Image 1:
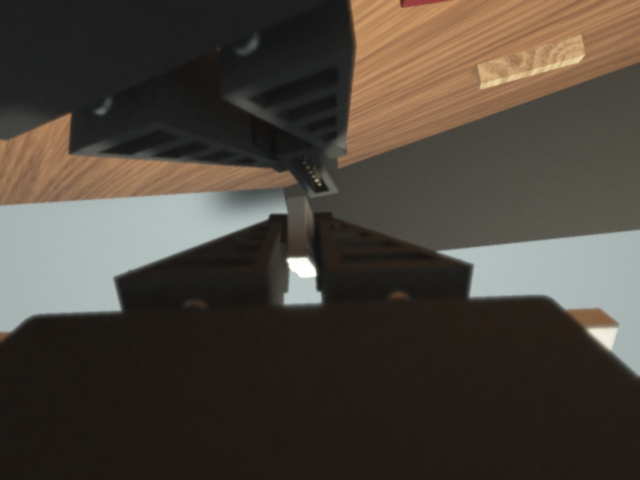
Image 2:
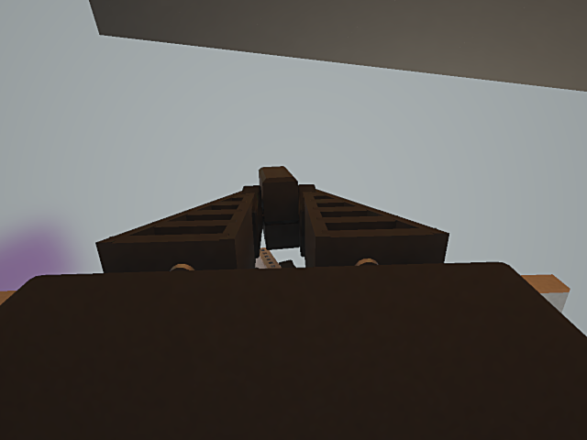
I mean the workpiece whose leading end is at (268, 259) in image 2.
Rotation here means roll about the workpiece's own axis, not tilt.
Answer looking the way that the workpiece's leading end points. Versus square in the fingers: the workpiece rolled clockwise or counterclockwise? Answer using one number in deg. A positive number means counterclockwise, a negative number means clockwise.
+8.0
